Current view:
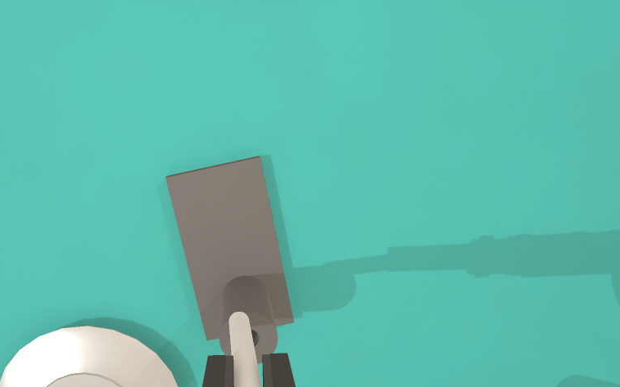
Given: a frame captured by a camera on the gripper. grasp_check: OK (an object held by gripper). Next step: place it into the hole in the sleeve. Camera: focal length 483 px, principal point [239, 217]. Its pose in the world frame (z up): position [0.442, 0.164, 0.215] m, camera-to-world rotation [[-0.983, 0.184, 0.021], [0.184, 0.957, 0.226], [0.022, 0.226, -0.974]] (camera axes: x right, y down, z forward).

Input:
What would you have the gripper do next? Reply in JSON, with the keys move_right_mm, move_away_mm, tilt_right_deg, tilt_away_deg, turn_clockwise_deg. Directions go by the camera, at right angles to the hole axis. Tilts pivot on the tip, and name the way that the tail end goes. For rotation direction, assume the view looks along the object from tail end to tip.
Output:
{"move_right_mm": 3.2, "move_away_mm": 8.7, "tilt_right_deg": -2, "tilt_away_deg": 3, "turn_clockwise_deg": 0}
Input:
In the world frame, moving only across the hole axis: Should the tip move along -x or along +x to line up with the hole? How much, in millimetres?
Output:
-x, 2 mm
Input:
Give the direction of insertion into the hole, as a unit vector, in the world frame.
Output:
[0.00, 0.00, -1.00]
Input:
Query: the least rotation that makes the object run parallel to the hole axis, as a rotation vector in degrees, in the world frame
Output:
[-3, 2, 0]
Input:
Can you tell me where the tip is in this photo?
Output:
[239, 321]
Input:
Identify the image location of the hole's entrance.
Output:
[248, 339]
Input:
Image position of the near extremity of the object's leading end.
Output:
[238, 311]
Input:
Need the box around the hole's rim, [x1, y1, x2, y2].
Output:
[238, 329, 259, 348]
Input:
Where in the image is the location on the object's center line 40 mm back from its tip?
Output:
[246, 373]
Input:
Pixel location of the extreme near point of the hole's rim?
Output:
[248, 329]
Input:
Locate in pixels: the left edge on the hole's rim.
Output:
[238, 339]
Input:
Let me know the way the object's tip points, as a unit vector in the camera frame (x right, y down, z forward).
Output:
[-0.05, -0.17, 0.98]
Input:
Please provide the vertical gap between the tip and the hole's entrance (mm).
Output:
2 mm
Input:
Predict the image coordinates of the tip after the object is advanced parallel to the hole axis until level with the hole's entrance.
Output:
[238, 318]
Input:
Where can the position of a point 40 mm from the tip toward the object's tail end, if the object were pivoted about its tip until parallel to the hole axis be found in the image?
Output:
[241, 380]
